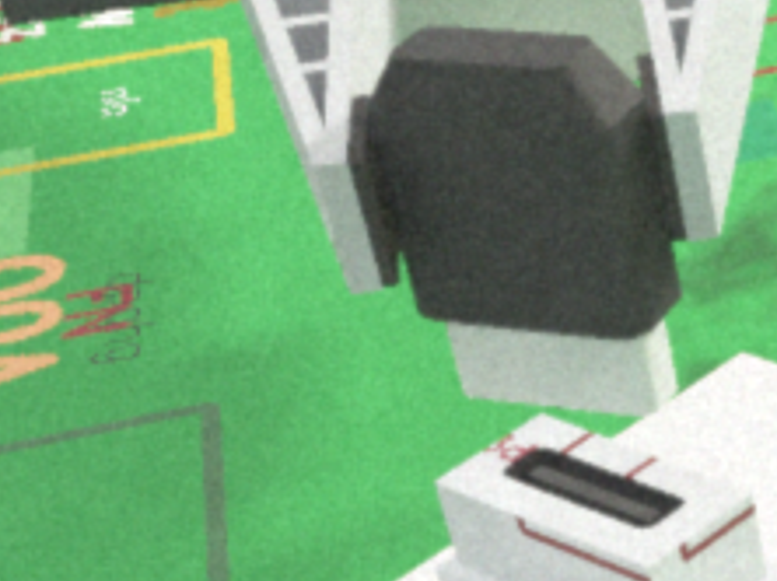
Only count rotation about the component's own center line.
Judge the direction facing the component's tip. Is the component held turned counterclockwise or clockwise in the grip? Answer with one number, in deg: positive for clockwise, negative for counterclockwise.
-29
